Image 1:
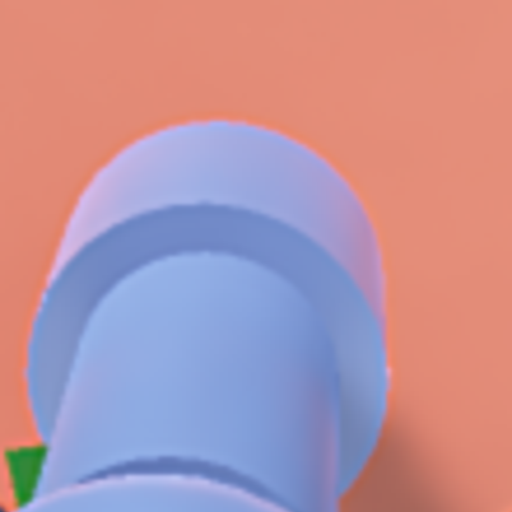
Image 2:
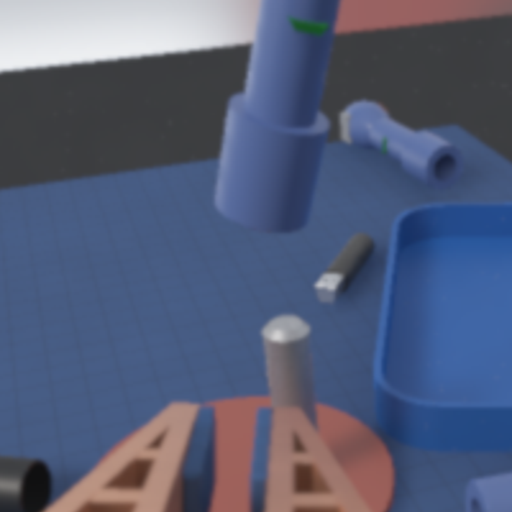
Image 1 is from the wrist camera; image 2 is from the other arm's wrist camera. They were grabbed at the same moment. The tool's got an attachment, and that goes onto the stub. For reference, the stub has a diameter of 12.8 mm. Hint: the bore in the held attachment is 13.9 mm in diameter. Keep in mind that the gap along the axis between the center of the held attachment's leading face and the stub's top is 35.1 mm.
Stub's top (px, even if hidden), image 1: x=288, y=319
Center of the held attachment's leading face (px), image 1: x=223, y=280
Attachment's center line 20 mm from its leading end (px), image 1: x=211, y=359
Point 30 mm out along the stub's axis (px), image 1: x=309, y=320
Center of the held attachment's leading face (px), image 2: x=262, y=210
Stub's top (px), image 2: x=285, y=323
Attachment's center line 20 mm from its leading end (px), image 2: x=276, y=132
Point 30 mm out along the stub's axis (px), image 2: x=274, y=219
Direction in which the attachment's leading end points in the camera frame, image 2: [-0.25, 0.77, 0.59]
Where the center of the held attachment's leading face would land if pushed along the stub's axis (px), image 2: x=276, y=335
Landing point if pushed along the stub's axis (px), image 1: x=210, y=284
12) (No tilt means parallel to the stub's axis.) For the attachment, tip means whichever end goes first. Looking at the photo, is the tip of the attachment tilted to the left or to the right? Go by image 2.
To the left.
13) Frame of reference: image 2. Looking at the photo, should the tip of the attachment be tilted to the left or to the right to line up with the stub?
To the right.
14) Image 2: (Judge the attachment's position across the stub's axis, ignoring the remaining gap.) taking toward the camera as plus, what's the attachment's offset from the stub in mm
+7 mm
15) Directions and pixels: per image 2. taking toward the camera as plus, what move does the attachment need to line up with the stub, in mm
-7 mm
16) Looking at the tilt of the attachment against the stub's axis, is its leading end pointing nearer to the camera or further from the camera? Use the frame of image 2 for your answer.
Further
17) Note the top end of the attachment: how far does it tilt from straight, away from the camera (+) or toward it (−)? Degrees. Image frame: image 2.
-4°
